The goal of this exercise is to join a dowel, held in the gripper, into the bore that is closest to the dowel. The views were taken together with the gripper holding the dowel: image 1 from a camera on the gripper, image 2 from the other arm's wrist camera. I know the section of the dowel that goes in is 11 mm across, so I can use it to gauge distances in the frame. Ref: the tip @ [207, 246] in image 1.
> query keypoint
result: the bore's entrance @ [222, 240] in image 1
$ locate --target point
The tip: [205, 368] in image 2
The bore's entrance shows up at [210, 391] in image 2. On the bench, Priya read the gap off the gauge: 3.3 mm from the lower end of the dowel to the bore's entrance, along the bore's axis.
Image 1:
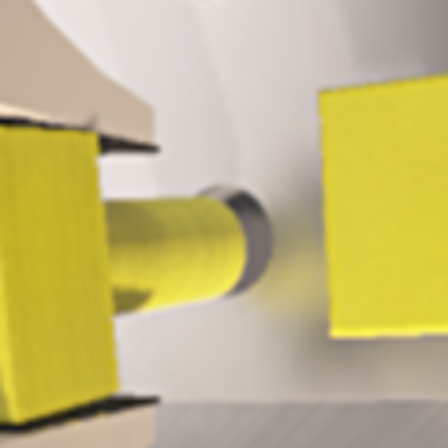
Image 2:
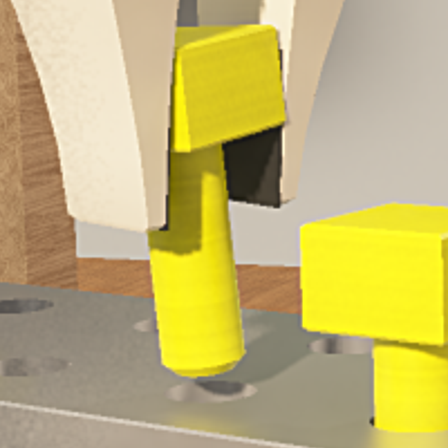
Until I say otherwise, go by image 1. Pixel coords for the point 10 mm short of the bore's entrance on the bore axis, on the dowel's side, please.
[175, 238]

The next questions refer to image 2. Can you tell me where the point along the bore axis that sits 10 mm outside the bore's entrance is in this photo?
[207, 317]

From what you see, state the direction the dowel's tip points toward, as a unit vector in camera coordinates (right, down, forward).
[0.10, 0.98, 0.18]

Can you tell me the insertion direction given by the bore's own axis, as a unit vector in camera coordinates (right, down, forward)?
[0.02, 0.99, 0.13]

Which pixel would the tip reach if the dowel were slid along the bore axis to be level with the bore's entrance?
[205, 392]

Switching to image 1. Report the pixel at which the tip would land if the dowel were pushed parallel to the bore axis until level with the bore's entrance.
[221, 247]

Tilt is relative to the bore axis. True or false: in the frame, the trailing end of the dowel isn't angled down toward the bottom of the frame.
False

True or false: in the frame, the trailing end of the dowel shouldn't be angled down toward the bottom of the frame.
True

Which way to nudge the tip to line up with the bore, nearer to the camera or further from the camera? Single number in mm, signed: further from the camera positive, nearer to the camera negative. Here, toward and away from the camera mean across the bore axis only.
-0.1

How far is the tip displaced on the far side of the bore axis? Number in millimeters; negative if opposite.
0.1

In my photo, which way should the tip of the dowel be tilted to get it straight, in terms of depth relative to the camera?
Away from the camera

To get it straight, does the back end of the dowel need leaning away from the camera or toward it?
Toward the camera

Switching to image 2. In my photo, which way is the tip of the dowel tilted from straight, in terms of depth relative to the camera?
Away from the camera

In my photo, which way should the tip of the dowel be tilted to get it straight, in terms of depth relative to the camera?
Toward the camera
